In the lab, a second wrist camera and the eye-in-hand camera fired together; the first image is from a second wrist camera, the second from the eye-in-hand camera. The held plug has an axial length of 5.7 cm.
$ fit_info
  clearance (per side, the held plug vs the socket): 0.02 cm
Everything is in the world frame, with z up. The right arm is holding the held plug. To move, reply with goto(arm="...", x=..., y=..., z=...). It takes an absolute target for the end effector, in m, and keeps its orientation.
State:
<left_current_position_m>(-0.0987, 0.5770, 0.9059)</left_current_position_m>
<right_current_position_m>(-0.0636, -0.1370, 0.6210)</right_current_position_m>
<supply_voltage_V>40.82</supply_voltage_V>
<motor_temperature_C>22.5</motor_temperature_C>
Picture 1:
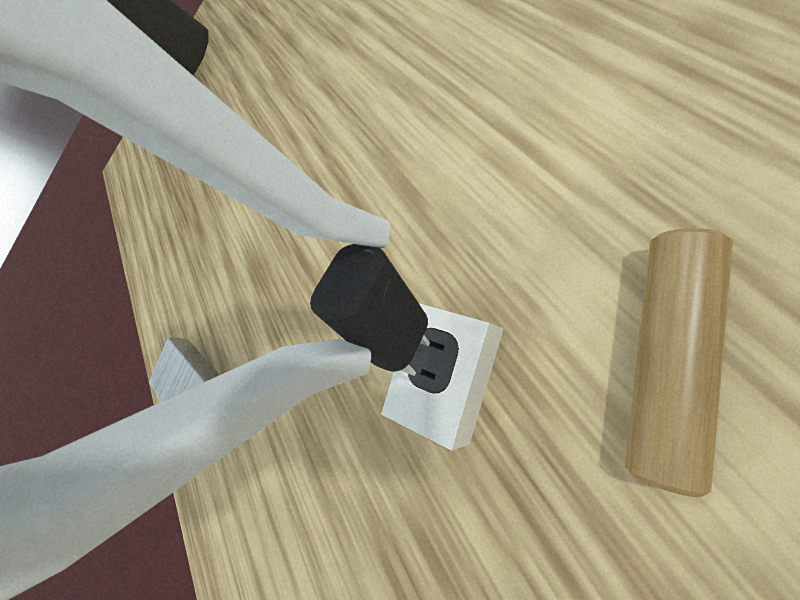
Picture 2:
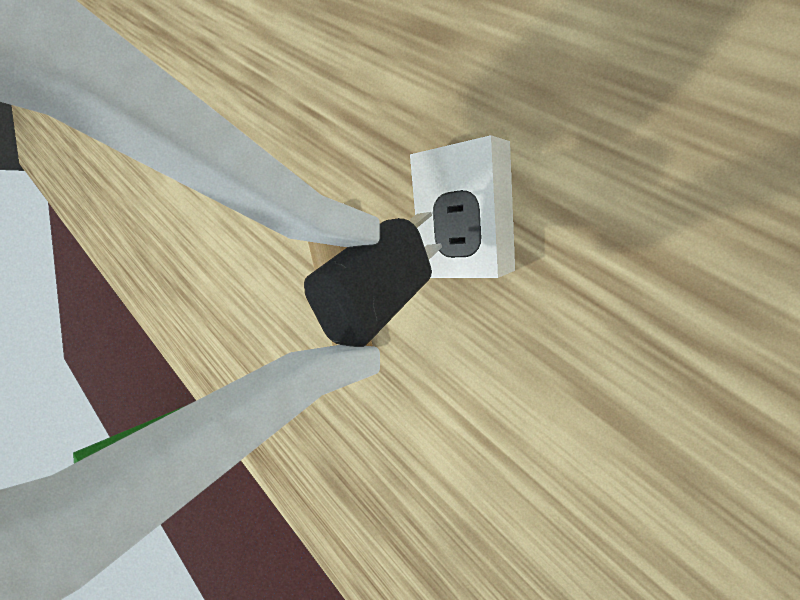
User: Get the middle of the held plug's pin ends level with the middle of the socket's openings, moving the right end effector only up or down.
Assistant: goto(arm="right", x=-0.0636, y=-0.1370, z=0.6038)
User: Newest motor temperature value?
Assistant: 22.5 C
